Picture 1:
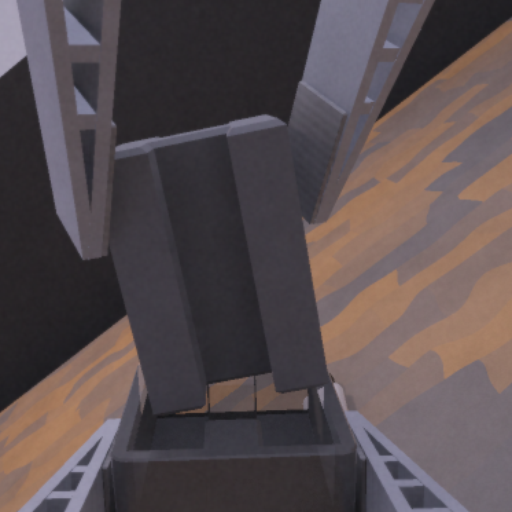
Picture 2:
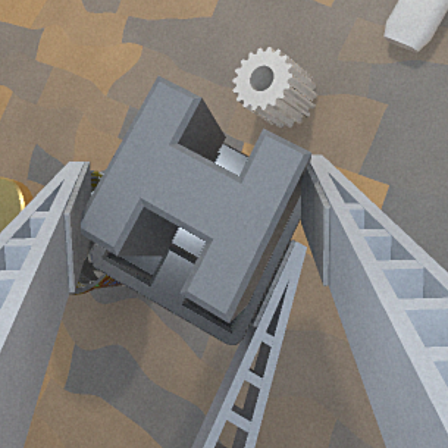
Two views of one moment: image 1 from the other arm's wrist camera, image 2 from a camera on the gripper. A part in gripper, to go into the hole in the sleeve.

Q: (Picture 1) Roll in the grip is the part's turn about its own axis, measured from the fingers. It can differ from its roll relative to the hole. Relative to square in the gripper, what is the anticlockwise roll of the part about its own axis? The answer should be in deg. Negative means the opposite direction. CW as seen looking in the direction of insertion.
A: -30
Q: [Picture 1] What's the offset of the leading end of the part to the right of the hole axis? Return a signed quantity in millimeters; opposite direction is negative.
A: 2
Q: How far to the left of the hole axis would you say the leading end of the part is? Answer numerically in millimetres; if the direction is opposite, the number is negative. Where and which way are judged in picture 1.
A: -2
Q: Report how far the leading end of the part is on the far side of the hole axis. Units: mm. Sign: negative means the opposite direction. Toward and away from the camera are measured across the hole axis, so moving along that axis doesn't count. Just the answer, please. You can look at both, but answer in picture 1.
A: 7
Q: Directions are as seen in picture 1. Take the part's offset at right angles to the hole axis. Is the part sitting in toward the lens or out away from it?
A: out
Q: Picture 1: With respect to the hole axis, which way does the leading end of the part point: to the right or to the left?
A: right
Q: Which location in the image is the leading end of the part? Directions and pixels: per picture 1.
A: [239, 367]
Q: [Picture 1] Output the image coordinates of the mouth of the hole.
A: [232, 398]
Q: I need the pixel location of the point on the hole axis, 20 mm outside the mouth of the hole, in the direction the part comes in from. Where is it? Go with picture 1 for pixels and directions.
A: [229, 308]
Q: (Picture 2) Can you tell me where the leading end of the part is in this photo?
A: [219, 208]
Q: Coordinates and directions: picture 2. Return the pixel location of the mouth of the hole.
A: [201, 227]
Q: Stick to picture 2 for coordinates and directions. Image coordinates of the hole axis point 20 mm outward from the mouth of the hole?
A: [202, 230]
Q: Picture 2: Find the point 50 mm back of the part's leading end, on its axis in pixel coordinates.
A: [191, 191]
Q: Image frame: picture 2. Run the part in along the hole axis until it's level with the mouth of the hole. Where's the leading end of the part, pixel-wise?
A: [218, 208]
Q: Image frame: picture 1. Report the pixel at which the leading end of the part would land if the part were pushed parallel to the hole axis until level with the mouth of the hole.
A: [239, 384]
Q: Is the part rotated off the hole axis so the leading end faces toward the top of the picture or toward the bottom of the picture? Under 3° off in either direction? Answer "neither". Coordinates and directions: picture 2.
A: down
